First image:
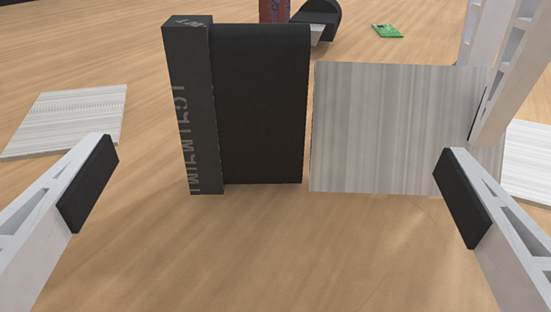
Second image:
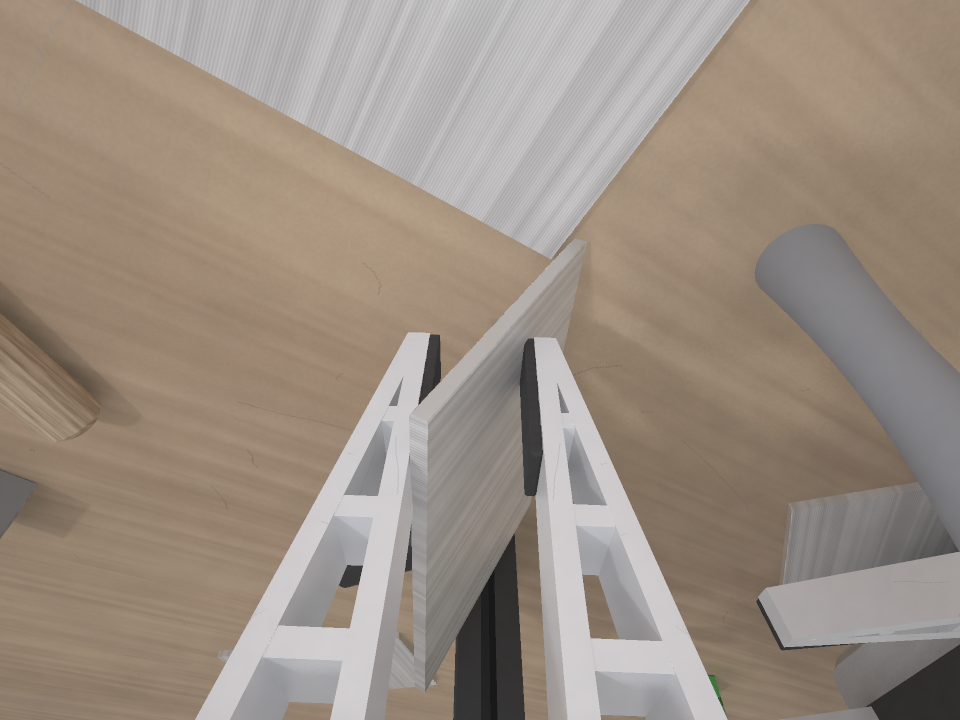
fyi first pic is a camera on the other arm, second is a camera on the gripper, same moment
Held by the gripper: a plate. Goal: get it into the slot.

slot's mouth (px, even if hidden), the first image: (304, 114)
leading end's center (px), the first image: (311, 127)
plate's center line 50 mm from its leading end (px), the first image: (422, 131)
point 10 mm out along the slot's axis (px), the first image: (327, 114)
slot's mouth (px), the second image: (488, 618)
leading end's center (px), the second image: (480, 582)
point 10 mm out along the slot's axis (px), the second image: (489, 600)
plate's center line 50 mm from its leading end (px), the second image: (497, 459)
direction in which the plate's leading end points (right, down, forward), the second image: [-0.07, 0.77, 0.63]
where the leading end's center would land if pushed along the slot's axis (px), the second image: (480, 590)
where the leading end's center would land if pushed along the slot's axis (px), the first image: (302, 127)
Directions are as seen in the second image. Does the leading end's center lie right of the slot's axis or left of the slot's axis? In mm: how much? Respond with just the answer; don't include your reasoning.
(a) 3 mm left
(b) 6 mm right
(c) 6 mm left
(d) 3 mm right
a
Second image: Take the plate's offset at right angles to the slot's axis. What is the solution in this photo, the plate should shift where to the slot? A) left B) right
B
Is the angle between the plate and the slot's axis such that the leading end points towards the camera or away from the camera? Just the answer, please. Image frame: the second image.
towards
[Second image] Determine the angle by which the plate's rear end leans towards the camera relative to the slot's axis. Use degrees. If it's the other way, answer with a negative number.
-2
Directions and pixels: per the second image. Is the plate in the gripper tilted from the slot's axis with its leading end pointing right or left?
left
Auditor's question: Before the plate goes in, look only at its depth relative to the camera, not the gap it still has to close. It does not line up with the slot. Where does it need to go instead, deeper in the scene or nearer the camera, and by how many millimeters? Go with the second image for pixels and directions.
Nearer the camera, 7 mm
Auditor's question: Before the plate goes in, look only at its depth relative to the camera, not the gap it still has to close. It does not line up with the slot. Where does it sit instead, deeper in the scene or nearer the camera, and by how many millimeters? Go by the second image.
Deeper in the scene, 7 mm
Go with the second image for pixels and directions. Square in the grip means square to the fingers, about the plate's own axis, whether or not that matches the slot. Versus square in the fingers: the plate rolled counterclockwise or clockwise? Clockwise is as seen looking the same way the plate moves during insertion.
clockwise
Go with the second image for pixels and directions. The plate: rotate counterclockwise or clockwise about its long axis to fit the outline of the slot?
counterclockwise
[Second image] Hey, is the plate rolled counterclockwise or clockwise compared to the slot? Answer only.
clockwise
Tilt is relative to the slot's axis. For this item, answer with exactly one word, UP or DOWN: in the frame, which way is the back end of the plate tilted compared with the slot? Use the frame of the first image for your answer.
DOWN
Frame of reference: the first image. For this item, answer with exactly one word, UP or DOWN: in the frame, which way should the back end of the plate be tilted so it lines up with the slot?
UP
